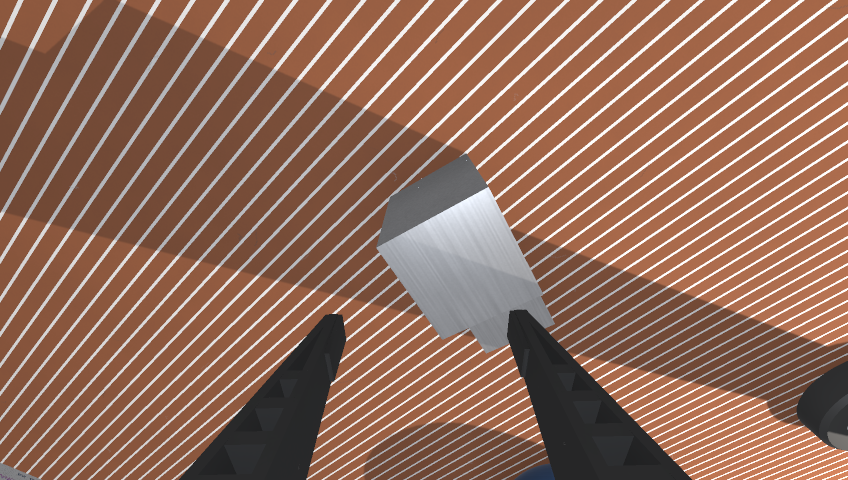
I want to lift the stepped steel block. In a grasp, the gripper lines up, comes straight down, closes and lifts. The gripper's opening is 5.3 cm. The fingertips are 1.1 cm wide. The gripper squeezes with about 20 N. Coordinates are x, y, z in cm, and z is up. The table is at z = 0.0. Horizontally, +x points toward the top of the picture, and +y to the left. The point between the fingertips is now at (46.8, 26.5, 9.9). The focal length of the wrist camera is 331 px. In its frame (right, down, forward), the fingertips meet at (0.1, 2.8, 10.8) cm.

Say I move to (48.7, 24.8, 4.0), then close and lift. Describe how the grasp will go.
A finger hits the stepped steel block on the way in.

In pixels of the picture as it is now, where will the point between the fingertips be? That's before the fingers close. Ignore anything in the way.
(460, 208)

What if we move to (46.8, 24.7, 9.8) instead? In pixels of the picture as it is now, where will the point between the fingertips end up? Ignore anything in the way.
(480, 322)

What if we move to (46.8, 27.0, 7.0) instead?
(411, 277)

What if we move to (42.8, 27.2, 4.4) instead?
(410, 316)

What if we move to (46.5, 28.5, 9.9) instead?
(363, 332)
